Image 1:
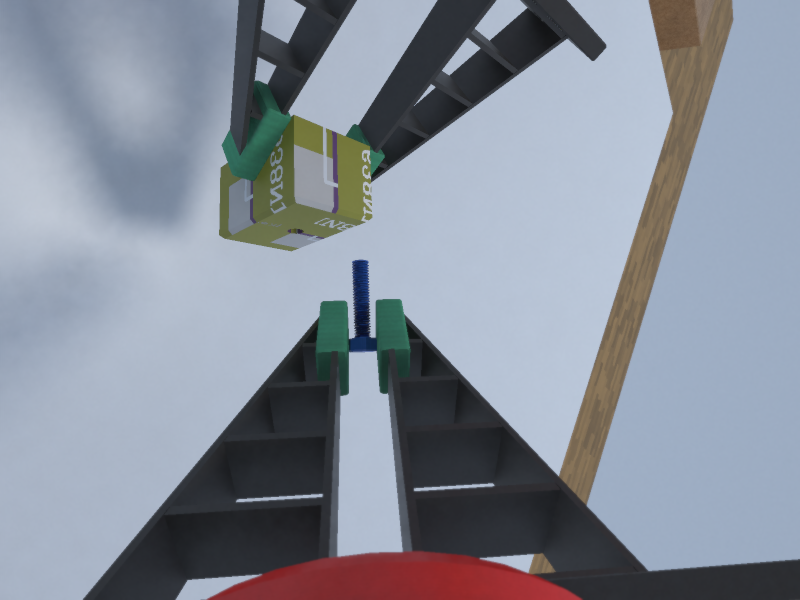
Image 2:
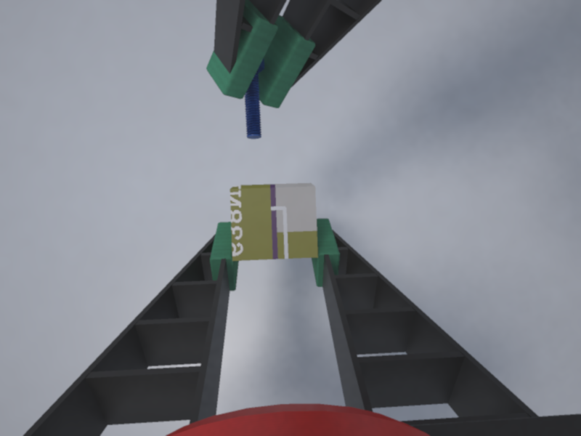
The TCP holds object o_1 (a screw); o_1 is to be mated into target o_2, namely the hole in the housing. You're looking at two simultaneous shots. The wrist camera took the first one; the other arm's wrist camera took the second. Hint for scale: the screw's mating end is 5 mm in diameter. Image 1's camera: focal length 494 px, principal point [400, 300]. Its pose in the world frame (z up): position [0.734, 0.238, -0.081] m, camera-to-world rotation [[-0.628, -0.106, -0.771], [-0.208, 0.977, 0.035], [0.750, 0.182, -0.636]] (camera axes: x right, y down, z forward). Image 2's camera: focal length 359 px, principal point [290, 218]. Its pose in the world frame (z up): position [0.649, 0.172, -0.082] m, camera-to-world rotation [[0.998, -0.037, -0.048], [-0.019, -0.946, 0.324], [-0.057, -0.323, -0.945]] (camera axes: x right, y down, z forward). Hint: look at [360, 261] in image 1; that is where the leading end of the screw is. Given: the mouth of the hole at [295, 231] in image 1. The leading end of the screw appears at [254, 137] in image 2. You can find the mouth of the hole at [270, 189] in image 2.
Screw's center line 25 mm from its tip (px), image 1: [362, 348]
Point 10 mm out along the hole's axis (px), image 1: [295, 261]
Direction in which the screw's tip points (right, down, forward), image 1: [-0.04, -0.99, 0.15]
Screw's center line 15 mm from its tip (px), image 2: [251, 91]
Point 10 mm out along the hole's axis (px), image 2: [269, 164]
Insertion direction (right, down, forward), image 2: [0.04, 1.00, 0.00]
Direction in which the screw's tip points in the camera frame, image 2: [0.05, 1.00, -0.02]
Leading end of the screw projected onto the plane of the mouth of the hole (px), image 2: [255, 183]
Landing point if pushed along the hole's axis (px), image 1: [358, 212]

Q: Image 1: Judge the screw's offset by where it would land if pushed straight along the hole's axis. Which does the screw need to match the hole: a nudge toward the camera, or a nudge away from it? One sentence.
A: It needs a nudge away from the camera.

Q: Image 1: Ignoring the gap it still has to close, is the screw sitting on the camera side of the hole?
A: Yes
